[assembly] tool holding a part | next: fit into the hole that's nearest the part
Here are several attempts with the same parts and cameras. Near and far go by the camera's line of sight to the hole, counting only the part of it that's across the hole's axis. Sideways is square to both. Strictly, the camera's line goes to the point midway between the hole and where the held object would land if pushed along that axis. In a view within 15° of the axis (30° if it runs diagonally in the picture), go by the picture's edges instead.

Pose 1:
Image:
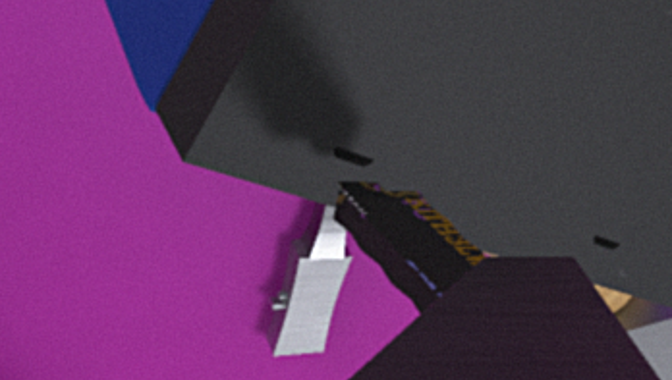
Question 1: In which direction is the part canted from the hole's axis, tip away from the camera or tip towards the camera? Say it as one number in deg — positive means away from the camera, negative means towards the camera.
3
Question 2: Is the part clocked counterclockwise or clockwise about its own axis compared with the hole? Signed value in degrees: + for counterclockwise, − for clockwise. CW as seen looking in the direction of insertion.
16
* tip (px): x=356, y=184
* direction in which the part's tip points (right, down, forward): [-0.57, -0.49, 0.66]

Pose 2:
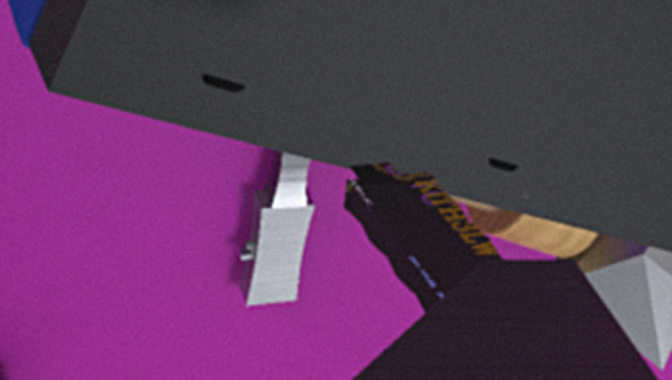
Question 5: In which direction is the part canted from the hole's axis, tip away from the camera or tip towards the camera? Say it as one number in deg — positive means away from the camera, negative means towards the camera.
2
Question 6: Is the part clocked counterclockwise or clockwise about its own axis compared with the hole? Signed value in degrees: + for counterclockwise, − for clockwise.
20
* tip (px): x=368, y=166
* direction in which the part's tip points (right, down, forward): [-0.53, -0.54, 0.66]

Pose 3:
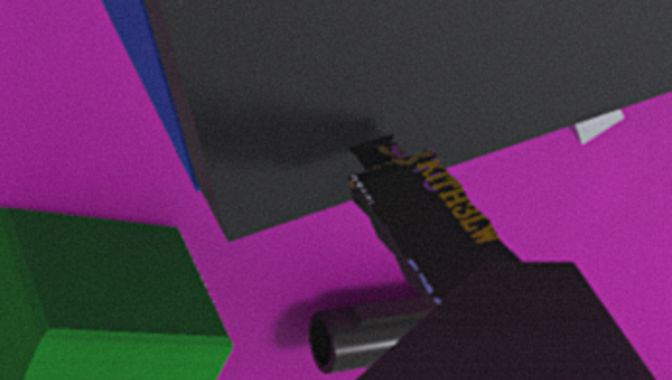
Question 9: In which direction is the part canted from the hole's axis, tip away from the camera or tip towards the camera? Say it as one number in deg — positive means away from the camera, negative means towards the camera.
0
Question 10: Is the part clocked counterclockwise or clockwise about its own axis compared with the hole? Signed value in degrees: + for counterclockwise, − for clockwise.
0
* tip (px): x=375, y=150
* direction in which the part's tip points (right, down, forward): [-0.50, -0.58, 0.64]

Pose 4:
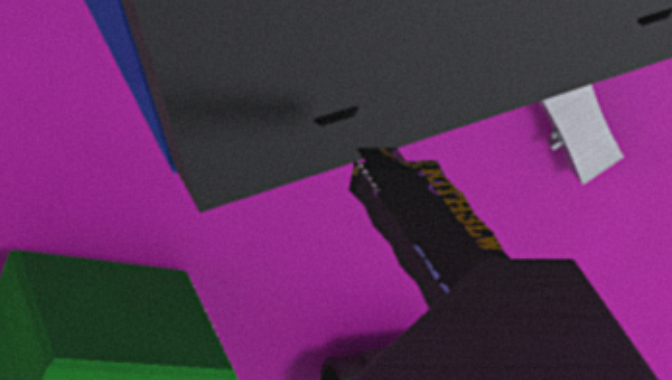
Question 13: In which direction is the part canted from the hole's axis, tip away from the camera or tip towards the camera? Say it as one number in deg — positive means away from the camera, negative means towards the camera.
-5
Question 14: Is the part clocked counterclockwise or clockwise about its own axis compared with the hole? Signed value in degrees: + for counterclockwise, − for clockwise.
-20
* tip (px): x=375, y=150
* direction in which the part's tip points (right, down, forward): [-0.50, -0.58, 0.64]

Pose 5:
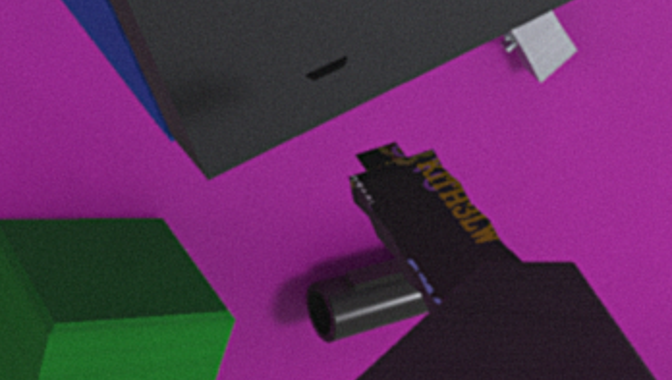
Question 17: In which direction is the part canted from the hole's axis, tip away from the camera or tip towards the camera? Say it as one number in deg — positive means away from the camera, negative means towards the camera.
1
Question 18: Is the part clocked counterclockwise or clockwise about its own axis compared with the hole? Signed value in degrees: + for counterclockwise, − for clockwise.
-6
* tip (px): x=375, y=150
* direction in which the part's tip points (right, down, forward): [-0.50, -0.58, 0.64]

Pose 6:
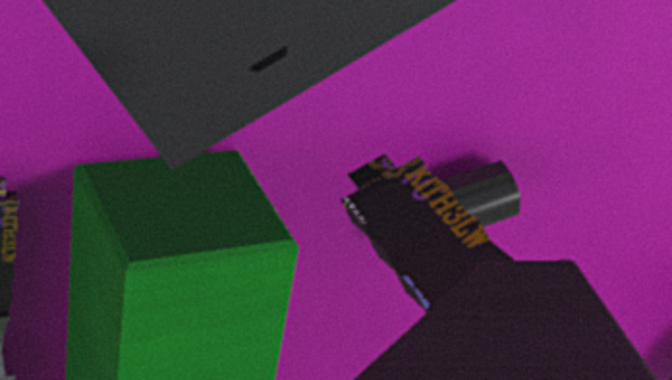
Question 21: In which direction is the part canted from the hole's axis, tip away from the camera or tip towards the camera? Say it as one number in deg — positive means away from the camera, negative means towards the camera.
1
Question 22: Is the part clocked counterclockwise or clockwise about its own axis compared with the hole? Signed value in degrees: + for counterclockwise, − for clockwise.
-5
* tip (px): x=366, y=166
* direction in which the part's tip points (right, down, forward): [-0.53, -0.54, 0.65]
